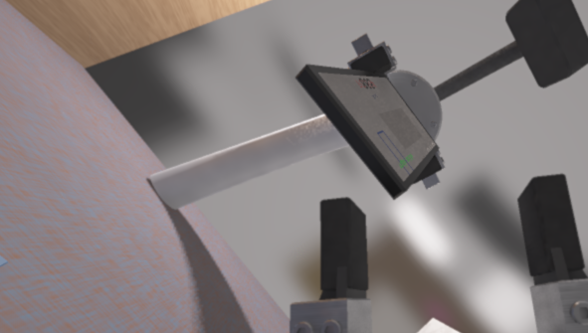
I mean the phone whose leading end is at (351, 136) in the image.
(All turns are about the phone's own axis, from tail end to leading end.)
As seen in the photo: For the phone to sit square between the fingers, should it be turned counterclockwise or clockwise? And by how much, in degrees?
12° clockwise
